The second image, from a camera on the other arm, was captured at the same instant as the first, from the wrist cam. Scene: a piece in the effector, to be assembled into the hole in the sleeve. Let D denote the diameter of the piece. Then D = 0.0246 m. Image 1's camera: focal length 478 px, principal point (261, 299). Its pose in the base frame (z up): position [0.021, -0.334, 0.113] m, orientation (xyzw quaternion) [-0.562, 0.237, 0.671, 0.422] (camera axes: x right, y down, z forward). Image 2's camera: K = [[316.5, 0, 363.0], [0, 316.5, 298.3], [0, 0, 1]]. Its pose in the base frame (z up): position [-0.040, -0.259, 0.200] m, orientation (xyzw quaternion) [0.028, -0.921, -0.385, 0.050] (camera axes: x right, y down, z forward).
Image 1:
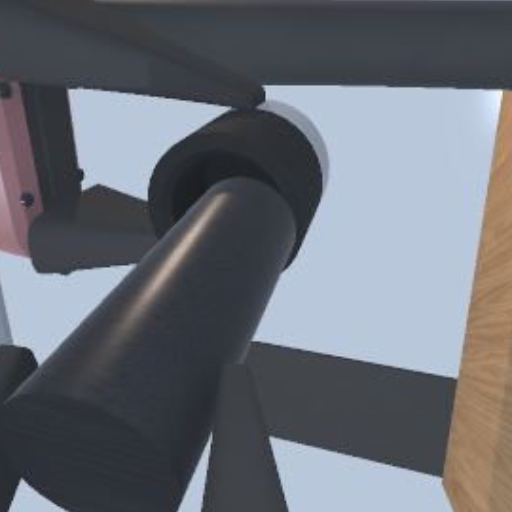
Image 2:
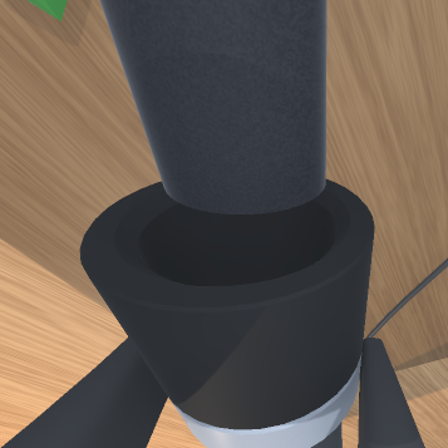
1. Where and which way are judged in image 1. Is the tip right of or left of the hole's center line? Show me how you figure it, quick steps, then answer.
Tip at (245, 227), hole at (223, 217)
Gap along the axis ≈ 3.2 mm
Pushed straight in, it lands at (249, 222)
Its miss has a component of 26.1 px right
Scale that way ≈ 3.9 px/mm
Offset = 26.1 / 3.9 = 6.7 mm
Answer: right

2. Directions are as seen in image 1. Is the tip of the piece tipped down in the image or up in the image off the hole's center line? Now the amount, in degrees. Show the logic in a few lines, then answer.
Tip at (245, 227)
50 mm back along its center line: (156, 361)
If it were straight, that would be at (154, 356)
The difference has a component of 4.7 px down in the image
At about 5.06 px/mm, that's 4.7 / 5.06 = 0.9 mm
Its back end leans asin(0.9 / 50) = 1° that way, so its tip points up in the image
Answer: 1° up

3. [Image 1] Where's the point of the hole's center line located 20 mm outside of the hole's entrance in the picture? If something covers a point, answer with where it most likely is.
(193, 253)

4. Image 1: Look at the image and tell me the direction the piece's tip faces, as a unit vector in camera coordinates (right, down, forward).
[0.25, -0.54, 0.81]

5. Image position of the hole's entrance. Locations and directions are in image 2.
(242, 216)

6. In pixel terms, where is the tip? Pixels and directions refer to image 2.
(249, 178)

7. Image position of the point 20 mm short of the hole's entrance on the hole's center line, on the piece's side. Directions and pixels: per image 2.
(207, 52)

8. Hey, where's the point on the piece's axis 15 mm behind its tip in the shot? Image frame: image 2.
(232, 64)

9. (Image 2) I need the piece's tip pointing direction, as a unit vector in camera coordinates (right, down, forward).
[-0.08, 0.74, 0.67]

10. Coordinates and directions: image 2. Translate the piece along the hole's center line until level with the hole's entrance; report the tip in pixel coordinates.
(253, 197)

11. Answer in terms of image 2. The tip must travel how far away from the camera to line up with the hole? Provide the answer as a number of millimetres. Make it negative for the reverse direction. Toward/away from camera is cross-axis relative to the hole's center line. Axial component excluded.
-6.3

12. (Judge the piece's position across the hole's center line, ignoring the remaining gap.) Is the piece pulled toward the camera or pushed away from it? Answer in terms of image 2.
pushed
